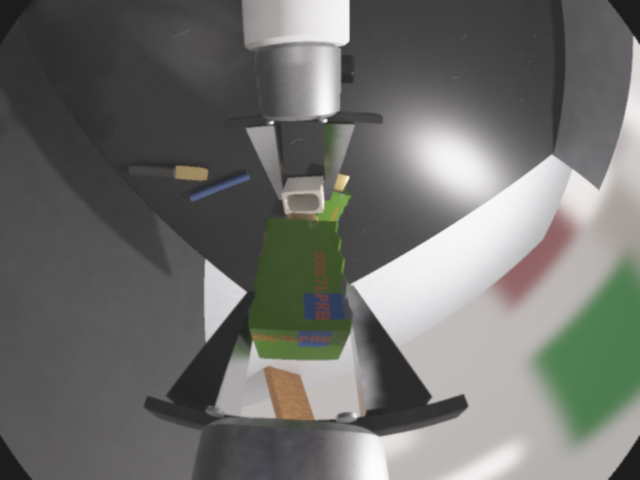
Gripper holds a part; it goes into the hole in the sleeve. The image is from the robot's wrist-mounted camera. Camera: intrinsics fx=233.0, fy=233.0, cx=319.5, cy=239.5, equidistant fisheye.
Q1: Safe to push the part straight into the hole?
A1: Not yet. Tilt the part's tail end 5° left, pivoting on its tip. Turn it 9° counterclockwise, as seen from its tail end. Shift the part 2.0 mm left and 2.0 mm toward the camera. Then push it straight in.
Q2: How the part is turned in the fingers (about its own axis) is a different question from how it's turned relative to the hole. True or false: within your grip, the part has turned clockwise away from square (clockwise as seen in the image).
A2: True
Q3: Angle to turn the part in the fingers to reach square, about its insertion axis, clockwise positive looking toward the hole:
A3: -9°
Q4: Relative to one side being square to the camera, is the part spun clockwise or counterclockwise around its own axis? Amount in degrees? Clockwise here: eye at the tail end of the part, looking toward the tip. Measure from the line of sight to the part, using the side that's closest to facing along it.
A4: clockwise, 1°
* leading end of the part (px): (301, 220)
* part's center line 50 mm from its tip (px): (300, 271)
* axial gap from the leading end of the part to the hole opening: 20.1 mm
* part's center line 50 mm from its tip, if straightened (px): (291, 271)
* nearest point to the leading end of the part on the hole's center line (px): (299, 217)
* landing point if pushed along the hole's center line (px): (304, 205)
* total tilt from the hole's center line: 6°
